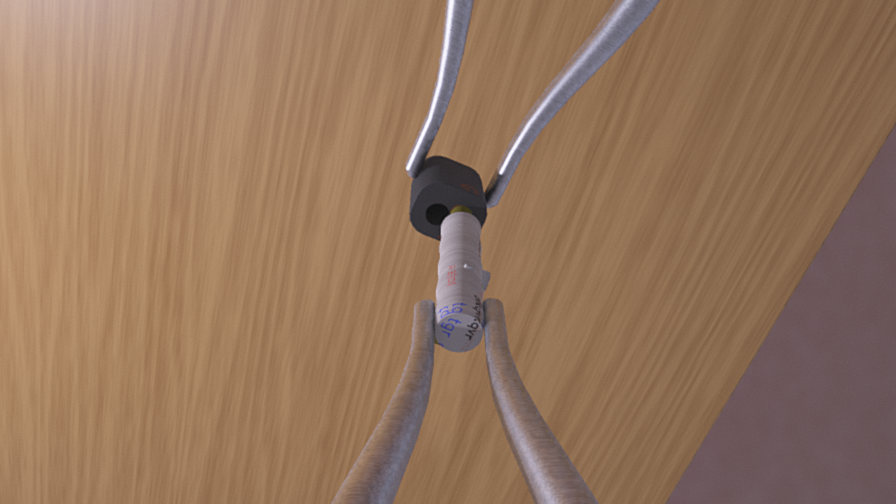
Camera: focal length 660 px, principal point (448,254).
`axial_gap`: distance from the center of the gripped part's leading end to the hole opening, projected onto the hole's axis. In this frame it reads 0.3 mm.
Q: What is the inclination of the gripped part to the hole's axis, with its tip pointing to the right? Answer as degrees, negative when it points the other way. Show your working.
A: Tip at (461,214)
50 mm back along its center line: (459,321)
If it were straight, that would be at (471,315)
The difference has a component of 12.9 px to the left
At about 4.86 px/mm, that's 12.9 / 4.86 = 2.7 mm
Its rear end leans asin(2.7 / 50) = 3° that way, so its tip points to the right
Final answer: 3
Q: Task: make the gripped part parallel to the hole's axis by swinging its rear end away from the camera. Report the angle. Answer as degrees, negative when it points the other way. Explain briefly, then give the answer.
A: If it were straight, the gripped part would be seen about 24° from end-on
It's seen about 26° from end-on
Its rear end leans 26 - 24 = 2° further from the camera, so its tip points nearer to the camera
Final answer: -2
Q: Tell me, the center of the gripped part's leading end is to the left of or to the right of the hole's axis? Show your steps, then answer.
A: Tip at (461,214), hole at (437,214)
Gap along the axis ≈ 0.3 mm
Pushed straight in, it lands at (461,214)
Its miss has a component of 23.7 px to the right
Scale that way ≈ 3.67 px/mm
Offset = 23.7 / 3.67 = 6.5 mm
Final answer: Right
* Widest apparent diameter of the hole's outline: 24 px
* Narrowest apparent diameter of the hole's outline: 22 px
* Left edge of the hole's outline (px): (425,215)
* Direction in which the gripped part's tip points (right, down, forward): [0.03, -0.49, 0.87]
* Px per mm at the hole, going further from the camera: 3.4
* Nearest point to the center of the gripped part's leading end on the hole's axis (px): (437,215)
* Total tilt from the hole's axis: 3°
